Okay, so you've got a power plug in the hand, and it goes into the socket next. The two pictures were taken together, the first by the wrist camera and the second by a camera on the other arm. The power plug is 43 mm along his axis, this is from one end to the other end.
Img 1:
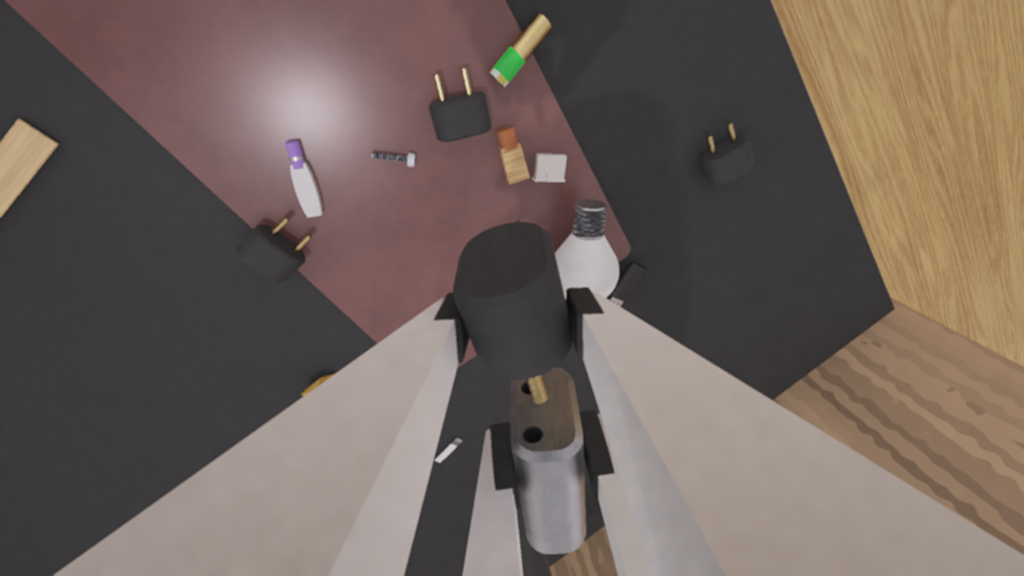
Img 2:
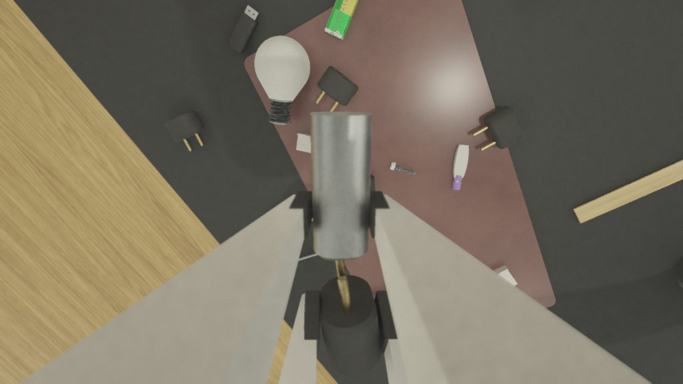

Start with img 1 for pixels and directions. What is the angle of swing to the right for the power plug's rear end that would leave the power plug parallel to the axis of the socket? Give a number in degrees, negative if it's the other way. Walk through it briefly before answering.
Tip at (538, 375)
30 mm back along its center line: (514, 295)
If it were straight, that would be at (530, 293)
The difference has a component of 16.1 px to the left
At about 3.76 px/mm, that's 16.1 / 3.76 = 4.3 mm
Its rear end leans asin(4.3 / 30) = 8° that way, so its tip points to the right
So: 8
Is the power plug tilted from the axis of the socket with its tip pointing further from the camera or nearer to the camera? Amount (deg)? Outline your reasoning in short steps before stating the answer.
If it were straight, the power plug would be seen about 46° from end-on
It's seen about 47° from end-on
Its rear end leans 47 - 46 = 1° further from the camera, so its tip points nearer to the camera
So: 1° nearer
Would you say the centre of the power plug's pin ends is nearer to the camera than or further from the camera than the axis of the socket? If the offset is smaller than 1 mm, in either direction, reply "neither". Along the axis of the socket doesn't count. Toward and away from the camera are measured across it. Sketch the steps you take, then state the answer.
Img 1: tip at (538, 375), socket at (531, 409)
Img 2: tip at (340, 266), socket at (348, 241)
Let g be the gap along the axis, d the offset away from img 1's camera, and s the offset to the right in img 1
s ≈ 3.5 mm
In img 1 it looks 9.7 mm out along the axis: 0.66 g + 0.75 d - 0.01 s = 9.7
In img 2 it looks 11.0 mm out along the axis: 0.9 g - 0.44 d + 0.03 s = 11.0
Solving: g = 12.9 mm, d = 1.6 mm
So: further
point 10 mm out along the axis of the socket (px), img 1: (528, 387)
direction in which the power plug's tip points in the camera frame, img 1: [0.25, 0.82, 0.52]
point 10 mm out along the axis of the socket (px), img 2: (348, 262)
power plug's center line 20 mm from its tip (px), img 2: (346, 303)
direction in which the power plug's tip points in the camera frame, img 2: [-0.14, -0.94, -0.31]
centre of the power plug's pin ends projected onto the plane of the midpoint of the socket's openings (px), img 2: (340, 240)
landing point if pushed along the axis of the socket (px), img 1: (541, 404)
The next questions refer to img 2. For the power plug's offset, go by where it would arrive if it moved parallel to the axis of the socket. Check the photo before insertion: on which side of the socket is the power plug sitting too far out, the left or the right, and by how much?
The left, 3.5 mm
